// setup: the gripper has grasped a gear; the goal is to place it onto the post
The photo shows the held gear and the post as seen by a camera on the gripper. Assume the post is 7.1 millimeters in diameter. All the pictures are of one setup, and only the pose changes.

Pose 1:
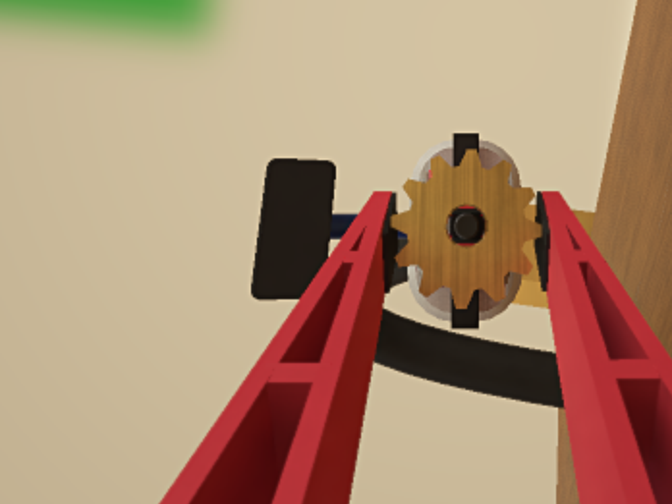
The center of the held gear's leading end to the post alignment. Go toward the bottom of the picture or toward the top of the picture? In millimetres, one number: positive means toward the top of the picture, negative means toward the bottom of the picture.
0.0
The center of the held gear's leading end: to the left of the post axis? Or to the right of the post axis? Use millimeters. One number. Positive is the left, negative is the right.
0.0
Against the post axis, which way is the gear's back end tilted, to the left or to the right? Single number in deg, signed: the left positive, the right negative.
0
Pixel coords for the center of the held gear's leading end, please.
x=466, y=226
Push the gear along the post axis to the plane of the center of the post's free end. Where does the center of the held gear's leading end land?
x=466, y=226

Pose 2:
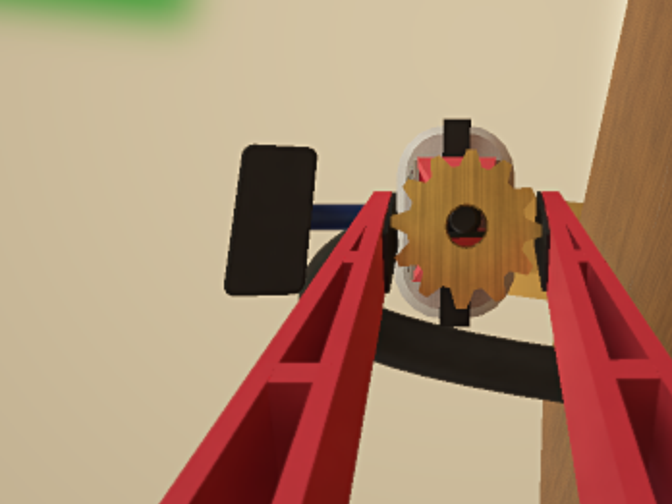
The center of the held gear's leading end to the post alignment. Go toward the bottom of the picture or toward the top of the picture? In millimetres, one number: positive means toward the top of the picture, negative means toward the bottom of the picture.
1.7
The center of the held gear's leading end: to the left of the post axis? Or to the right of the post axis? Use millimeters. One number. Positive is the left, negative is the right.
-0.8
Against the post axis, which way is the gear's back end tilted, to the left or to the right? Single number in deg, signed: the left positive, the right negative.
2
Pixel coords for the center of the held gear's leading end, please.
x=466, y=226
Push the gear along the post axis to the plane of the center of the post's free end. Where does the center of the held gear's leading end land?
x=466, y=225

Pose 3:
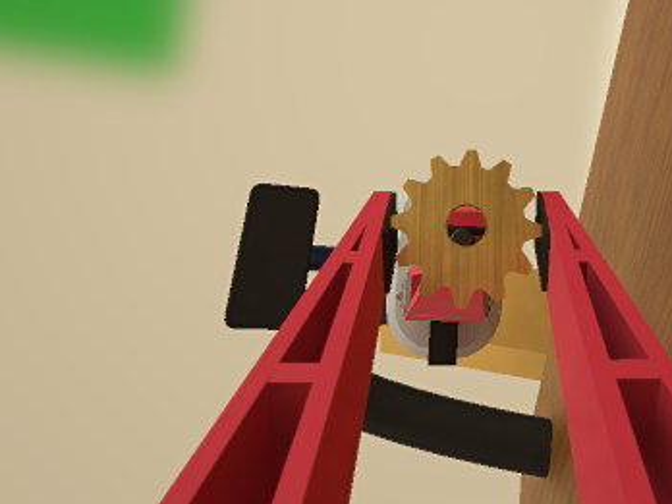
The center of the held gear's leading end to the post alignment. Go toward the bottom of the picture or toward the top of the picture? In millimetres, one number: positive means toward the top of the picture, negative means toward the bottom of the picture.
-1.6
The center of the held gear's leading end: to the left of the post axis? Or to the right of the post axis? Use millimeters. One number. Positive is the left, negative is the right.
0.4
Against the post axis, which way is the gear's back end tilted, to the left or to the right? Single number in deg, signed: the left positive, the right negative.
3
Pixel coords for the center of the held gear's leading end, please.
x=466, y=226
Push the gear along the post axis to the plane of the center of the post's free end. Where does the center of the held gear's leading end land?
x=460, y=235

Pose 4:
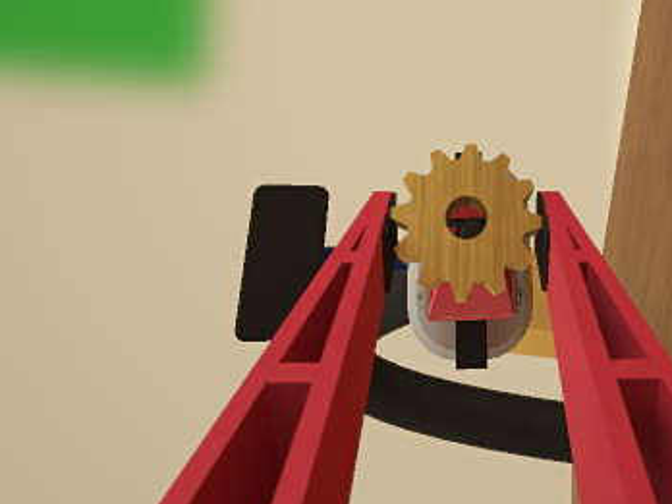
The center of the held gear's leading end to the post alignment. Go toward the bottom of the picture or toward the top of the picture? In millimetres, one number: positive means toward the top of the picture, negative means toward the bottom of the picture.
-2.0
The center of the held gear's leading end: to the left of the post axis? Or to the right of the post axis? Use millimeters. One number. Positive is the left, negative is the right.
1.7
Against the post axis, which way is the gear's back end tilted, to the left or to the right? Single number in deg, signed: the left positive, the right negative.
1
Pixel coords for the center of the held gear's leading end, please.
x=467, y=226
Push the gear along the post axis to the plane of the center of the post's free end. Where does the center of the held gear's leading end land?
x=467, y=227

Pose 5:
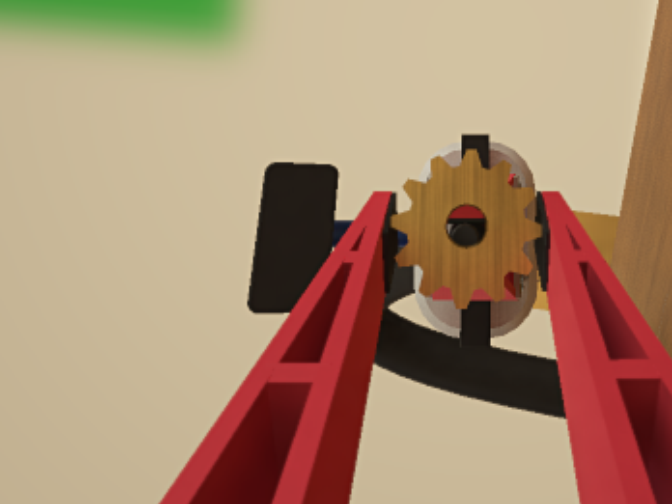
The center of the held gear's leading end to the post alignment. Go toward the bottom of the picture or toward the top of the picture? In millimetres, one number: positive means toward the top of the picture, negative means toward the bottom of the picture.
-2.9
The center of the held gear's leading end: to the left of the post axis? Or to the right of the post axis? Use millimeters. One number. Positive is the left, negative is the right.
-0.4
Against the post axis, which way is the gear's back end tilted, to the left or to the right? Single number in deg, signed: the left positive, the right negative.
-2
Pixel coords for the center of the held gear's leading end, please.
x=466, y=226
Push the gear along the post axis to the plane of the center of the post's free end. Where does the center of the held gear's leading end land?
x=466, y=226

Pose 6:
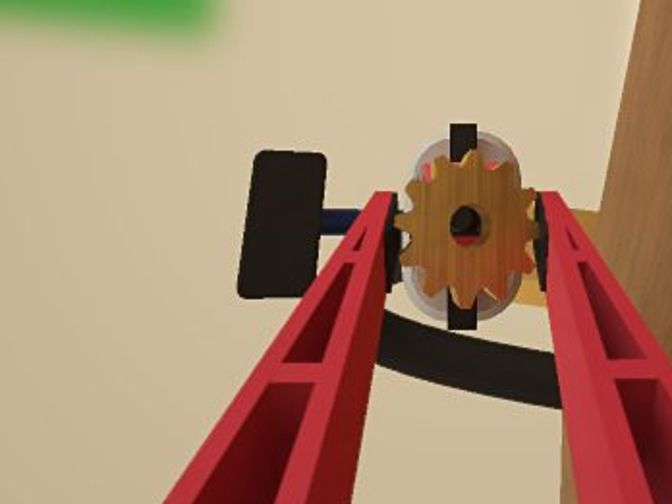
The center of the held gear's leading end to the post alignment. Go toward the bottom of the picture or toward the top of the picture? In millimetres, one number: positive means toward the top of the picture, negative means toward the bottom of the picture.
2.1
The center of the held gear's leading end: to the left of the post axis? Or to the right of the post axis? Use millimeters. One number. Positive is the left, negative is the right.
-1.1
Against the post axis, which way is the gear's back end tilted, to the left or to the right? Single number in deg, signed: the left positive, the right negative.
-8
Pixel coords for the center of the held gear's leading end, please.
x=463, y=226
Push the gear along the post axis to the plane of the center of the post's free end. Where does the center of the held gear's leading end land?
x=463, y=226

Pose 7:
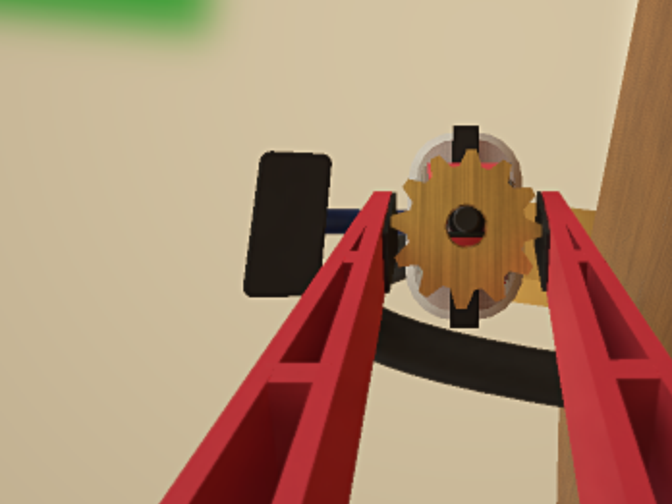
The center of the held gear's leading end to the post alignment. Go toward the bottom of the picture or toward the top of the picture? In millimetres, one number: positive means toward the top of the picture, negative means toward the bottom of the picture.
1.8
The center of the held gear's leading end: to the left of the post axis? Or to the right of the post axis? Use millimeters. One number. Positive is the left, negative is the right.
0.0
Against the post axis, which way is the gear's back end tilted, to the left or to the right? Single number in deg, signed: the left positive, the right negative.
0
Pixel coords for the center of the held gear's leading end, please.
x=466, y=226
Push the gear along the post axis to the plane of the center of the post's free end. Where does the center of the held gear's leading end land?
x=466, y=226

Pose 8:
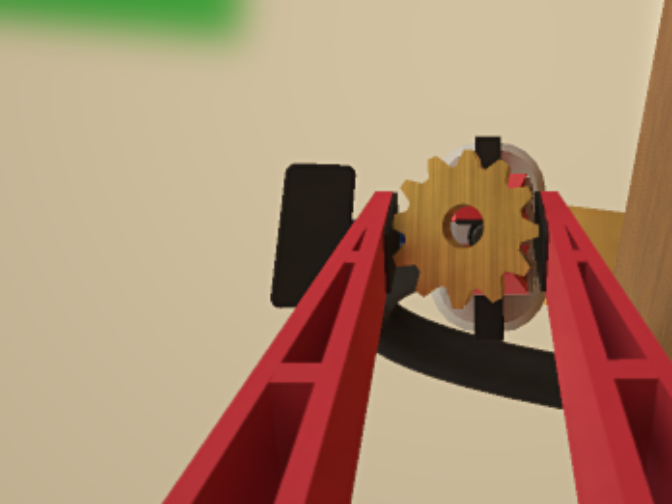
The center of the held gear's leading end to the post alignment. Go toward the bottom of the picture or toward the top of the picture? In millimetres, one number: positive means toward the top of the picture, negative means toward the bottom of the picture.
-3.0
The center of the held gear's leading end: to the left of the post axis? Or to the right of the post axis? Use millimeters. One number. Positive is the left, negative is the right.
3.6
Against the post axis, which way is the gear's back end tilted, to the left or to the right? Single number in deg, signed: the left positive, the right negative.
4
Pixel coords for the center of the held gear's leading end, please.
x=469, y=226
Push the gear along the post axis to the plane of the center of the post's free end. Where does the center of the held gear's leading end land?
x=471, y=226
